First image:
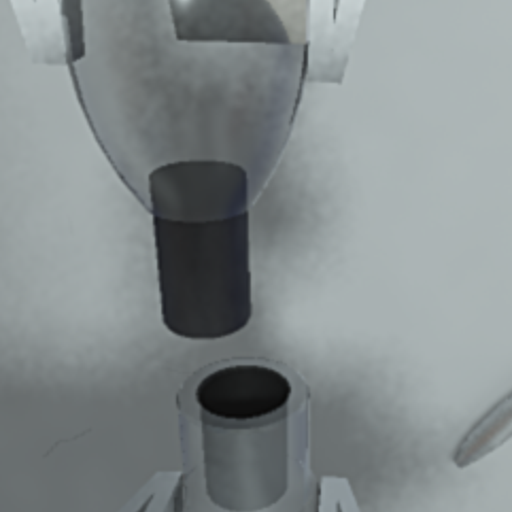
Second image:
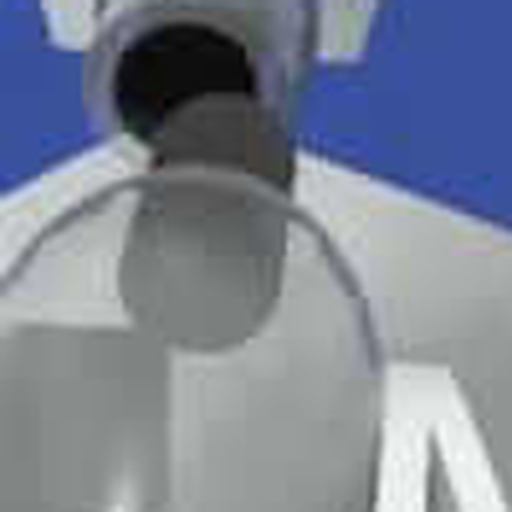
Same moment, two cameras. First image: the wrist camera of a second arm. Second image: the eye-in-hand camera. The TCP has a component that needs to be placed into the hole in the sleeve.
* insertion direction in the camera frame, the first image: [-0.02, 0.90, 0.44]
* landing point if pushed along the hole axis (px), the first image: [211, 386]
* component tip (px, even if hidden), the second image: [226, 157]
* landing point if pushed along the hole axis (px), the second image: [237, 102]
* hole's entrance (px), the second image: [185, 91]
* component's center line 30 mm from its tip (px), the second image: [174, 399]
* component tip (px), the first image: [207, 317]
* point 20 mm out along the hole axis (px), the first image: [237, 236]

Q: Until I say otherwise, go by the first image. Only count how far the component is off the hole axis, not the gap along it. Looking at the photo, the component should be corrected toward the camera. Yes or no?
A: Yes

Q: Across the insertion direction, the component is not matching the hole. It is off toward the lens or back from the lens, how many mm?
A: Back from the lens, 1.4 mm.
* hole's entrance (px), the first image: [243, 390]
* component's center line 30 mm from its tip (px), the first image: [190, 48]
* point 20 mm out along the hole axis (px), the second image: [150, 216]
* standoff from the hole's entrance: 9.4 mm
